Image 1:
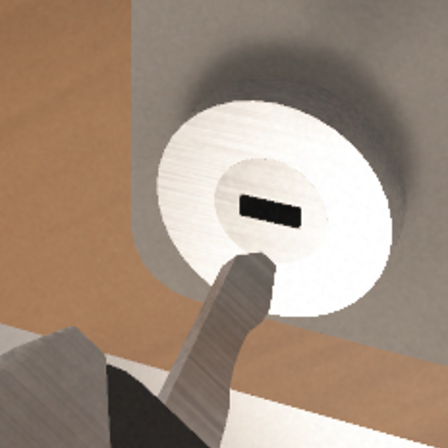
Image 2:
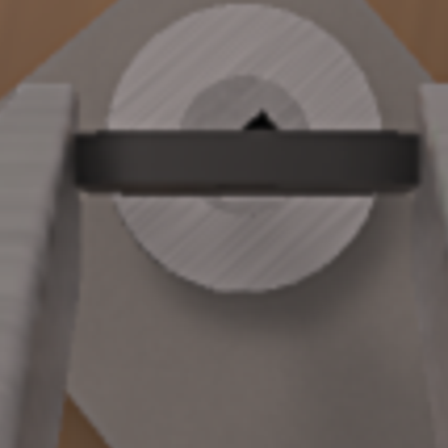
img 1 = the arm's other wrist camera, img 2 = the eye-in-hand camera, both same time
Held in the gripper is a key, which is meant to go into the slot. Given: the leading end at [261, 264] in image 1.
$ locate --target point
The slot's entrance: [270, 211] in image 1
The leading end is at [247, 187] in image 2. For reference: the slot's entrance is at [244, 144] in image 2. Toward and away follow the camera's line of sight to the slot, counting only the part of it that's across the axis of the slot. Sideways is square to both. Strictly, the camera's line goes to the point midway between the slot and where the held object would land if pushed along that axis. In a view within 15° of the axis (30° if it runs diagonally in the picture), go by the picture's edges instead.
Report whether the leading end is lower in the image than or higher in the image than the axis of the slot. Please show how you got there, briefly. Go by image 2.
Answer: Leading end at [247, 187], slot at [244, 144]
Gap along the axis ≈ 13.3 mm
Pushed straight in, it lands at [234, 195]
Its miss has a component of 50.9 px down in the image
Scale that way ≈ 11.66 px/mm
Offset = 50.9 / 11.66 = 4.4 mm
Answer: Lower

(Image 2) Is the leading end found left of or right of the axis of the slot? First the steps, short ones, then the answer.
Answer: Leading end at [247, 187], slot at [244, 144]
Gap along the axis ≈ 13.3 mm
Pushed straight in, it lands at [234, 195]
Its miss has a component of 9.7 px left
Scale that way ≈ 11.23 px/mm
Offset = 9.7 / 11.23 = 0.9 mm
Answer: Left

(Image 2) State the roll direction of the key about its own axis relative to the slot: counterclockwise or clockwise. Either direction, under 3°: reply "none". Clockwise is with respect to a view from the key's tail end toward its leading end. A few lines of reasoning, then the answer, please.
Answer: Across its leading end, its midline runs from [235, 187] to [258, 187]
Matched to the slot, that would run from [238, 195] to [255, 180]
So it's rolled about 41° clockwise
Answer: Clockwise

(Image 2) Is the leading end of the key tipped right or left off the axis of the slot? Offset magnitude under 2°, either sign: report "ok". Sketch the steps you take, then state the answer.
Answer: Leading end at [247, 187]
30 mm back along its center line: [247, 169]
If it were straight, that would be at [281, 165]
The difference has a component of 34.8 px left
At about 14.39 px/mm, that's 34.8 / 14.39 = 2.4 mm
Its tail end leans asin(2.4 / 30) = 5° that way, so its leading end points right
Answer: Right

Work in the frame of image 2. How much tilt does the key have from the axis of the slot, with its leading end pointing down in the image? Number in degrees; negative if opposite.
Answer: -1
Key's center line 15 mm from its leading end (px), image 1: [216, 365]
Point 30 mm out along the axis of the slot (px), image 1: [158, 382]
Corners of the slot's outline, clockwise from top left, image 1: [240, 193], [301, 207], [300, 229], [239, 215]
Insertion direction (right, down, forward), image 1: [0.45, -0.36, 0.82]
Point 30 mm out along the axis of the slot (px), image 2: [276, 116]
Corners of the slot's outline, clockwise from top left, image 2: [207, 157], [262, 108], [281, 131], [226, 181]
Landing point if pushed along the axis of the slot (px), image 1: [304, 195]
